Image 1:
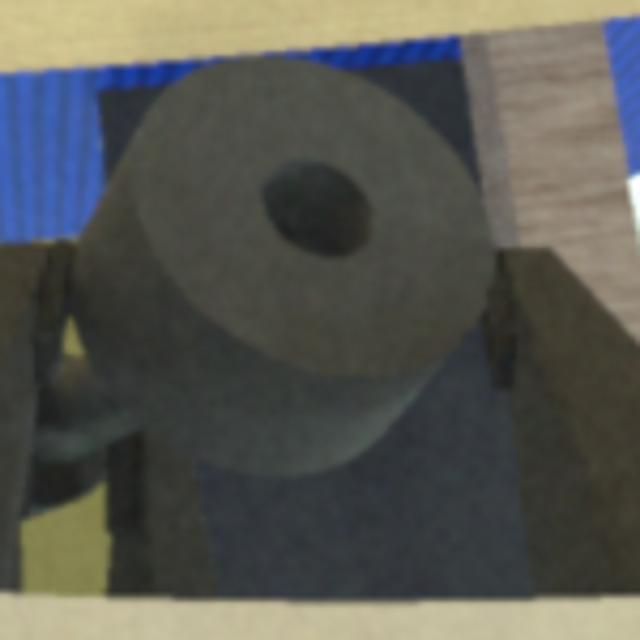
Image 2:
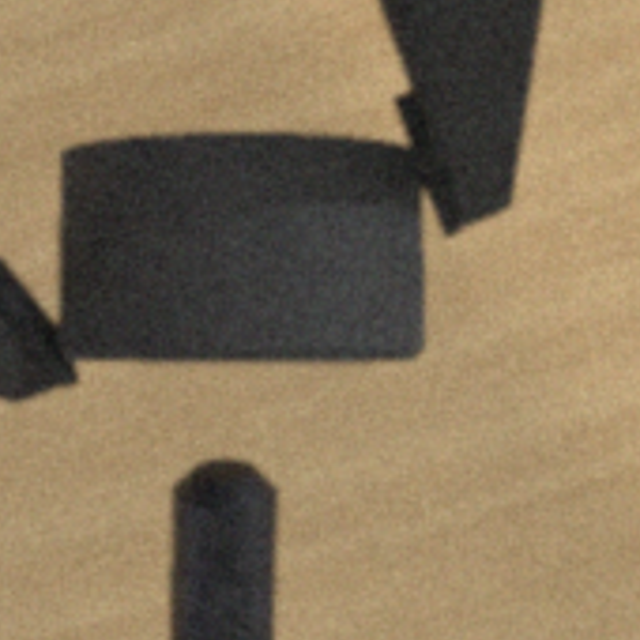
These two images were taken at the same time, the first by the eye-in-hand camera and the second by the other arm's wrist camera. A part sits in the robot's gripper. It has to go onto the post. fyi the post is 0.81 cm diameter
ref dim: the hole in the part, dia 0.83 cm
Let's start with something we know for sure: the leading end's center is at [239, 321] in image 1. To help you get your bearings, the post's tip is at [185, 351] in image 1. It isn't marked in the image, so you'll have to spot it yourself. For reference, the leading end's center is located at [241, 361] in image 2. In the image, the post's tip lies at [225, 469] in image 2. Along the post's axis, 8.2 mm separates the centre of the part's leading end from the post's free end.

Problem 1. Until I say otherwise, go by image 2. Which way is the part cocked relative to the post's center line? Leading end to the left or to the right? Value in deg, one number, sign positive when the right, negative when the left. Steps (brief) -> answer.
Leading end at [241, 361]
10 mm back along its center line: [241, 225]
If it were straight, that would be at [244, 229]
The difference has a component of 2.6 px to the left
At about 13.76 px/mm, that's 2.6 / 13.76 = 0.2 mm
Its rear end leans asin(0.2 / 10) = 1° that way, so its leading end points to the right
Answer: 1

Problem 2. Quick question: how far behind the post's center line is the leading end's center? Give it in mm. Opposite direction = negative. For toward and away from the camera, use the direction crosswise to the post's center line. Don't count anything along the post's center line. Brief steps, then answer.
Image 2: leading end at [241, 361], post at [225, 469]
Image 1: leading end at [239, 321], post at [185, 351]
Let g be the gap along the axis, d the offset away from image 2's camera, and s the offset to the right in image 2
s ≈ 1.0 mm
In image 2 it looks 7.9 mm out along the axis: 0.93 g + 0.37 d = 7.9
In image 1 it looks 0.0 mm across the axis (down is positive): -0.83 d + 0.55 s = 0.0
Solving: g = 8.2 mm, d = 0.7 mm
Answer: 0.7

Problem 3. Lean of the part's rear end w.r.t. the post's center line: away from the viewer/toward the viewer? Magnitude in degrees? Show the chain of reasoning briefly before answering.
If it were straight, the part would be seen about 72° from end-on
It's seen about 90° from end-on
Its rear end leans 90 - 72 = 18° away from the viewer, so its leading end points toward the viewer
Answer: Away, 18°

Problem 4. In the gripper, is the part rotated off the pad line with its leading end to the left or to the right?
Left

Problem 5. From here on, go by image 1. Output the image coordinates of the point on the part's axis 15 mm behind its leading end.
[317, 209]

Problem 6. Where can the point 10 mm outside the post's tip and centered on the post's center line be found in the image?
[235, 324]

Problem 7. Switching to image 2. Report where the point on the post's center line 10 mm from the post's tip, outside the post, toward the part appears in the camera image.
[227, 341]

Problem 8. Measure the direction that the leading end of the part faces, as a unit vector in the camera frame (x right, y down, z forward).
[0.00, 1.00, -0.07]

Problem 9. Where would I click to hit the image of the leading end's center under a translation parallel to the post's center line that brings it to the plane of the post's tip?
[239, 466]

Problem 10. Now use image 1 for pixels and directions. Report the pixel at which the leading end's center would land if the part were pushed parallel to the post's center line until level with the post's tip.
[197, 344]
